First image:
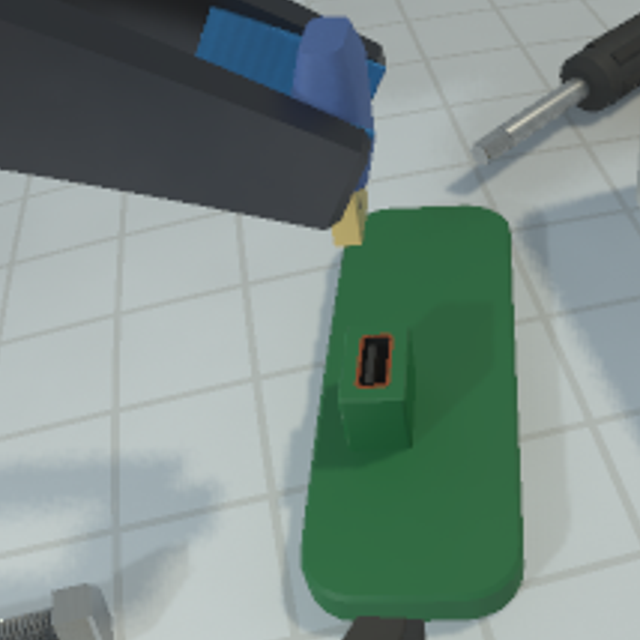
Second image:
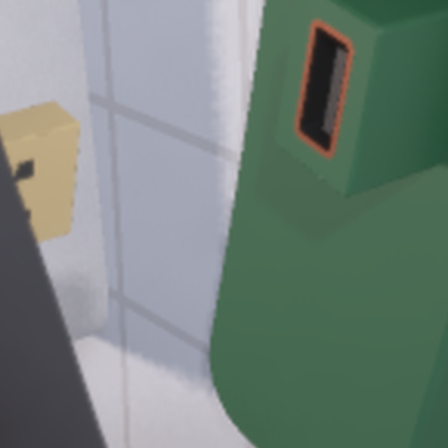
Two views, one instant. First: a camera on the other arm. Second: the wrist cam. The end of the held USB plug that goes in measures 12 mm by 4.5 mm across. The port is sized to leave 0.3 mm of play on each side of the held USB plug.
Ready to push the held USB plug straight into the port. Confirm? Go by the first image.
Yes. It's lined up and straight, so slide it straight in.
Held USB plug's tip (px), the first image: [351, 224]
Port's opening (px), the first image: [374, 360]
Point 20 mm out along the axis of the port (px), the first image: [360, 278]
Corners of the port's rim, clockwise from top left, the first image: [363, 337], [390, 336], [385, 384], [358, 385]
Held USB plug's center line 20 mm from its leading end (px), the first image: [336, 119]
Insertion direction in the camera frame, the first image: [0.00, 0.66, 0.75]
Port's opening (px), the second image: [323, 89]
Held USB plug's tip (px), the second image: [63, 167]
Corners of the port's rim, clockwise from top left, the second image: [316, 24], [349, 46], [329, 153], [298, 130]
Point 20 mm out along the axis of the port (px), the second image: [166, 135]
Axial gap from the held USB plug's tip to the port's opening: 32 mm
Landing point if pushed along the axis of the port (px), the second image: [323, 91]
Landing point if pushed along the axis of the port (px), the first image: [374, 360]
